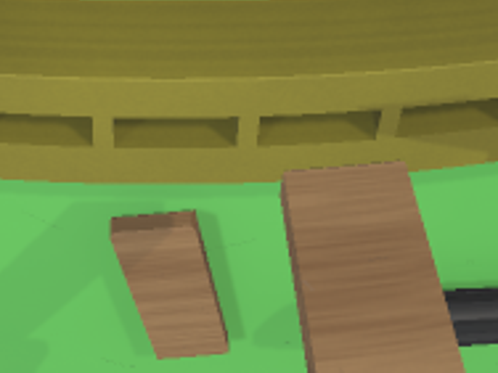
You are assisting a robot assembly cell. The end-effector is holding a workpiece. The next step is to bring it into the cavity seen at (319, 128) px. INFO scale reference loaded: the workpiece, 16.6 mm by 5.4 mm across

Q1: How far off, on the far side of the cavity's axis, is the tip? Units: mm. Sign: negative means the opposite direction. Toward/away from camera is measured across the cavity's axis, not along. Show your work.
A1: Tip at (341, 174), cavity at (319, 128)
Gap along the axis ≈ 15.2 mm
Pushed straight in, it lands at (325, 96)
Its miss has a component of 30.3 px nearer to the camera
Scale that way ≈ 4.1 px/mm
Offset = 30.3 / 4.1 = 7.4 mm
Final answer: -7.4
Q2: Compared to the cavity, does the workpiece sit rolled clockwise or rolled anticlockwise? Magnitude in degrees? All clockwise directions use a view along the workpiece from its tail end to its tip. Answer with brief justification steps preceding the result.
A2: Across its tip, its midline runs from (286, 178) to (394, 168)
Matched to the cavity, that would run from (286, 178) to (394, 168)
So it's rolled about 0°
Final answer: 0 deg
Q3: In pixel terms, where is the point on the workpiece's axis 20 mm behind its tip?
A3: (367, 292)
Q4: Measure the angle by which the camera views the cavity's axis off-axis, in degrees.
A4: 51
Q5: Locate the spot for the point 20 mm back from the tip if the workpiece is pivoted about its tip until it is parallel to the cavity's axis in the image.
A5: (364, 292)
